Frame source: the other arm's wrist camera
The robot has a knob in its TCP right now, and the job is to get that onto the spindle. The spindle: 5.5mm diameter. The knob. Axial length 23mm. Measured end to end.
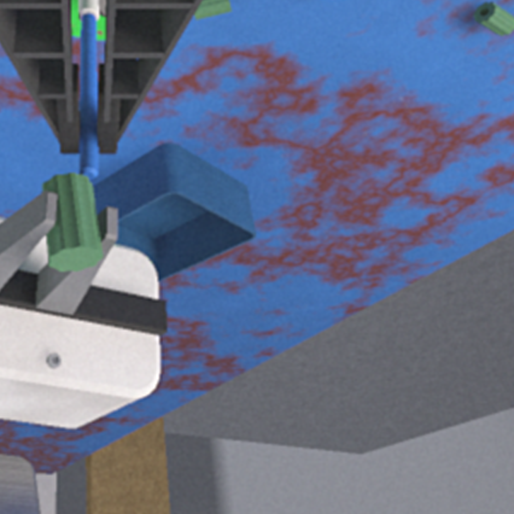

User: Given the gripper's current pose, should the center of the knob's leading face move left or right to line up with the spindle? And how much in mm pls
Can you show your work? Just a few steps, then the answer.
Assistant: Leading end at (66, 185), spindle at (88, 176)
Gap along the axis ≈ 3.0 mm
Pushed straight on, it lands at (66, 177)
Its miss has a component of 21.9 px left
Scale that way ≈ 3.49 px/mm
Offset = 21.9 / 3.49 = 6.3 mm
So: right, 6.3 mm

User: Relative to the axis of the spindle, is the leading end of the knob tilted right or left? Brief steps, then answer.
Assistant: Leading end at (66, 185)
20 mm back along its center line: (74, 249)
If it were straight, that would be at (64, 247)
The difference has a component of 9.7 px right
At about 3.78 px/mm, that's 9.7 / 3.78 = 2.6 mm
Its rear end leans asin(2.6 / 20) = 7° that way, so its leading end points left
So: left
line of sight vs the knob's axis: 58°
